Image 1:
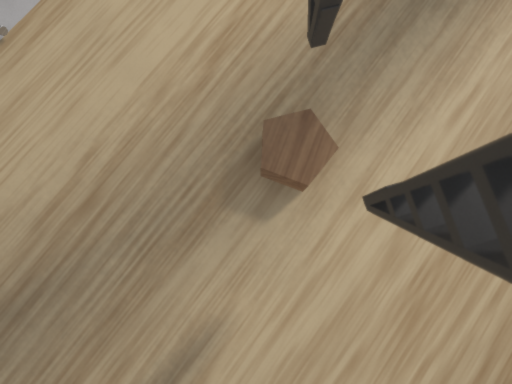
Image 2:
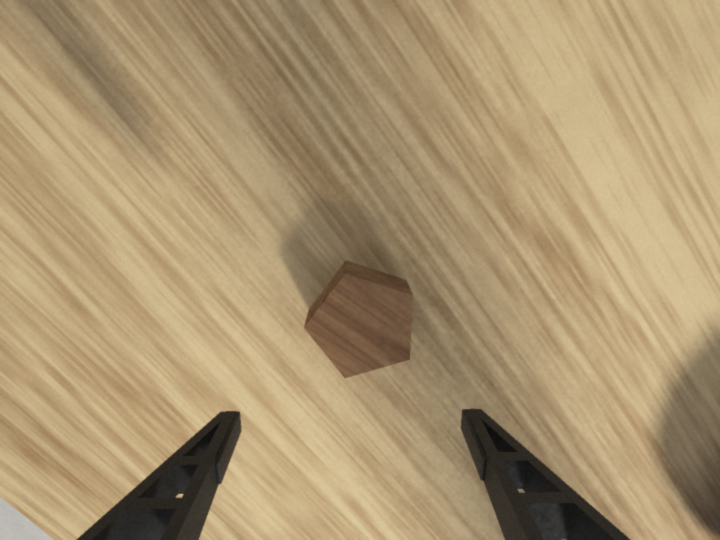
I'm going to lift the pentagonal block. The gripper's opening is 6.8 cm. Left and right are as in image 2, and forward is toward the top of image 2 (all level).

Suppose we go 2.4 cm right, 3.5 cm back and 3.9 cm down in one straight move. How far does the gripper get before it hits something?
All the way
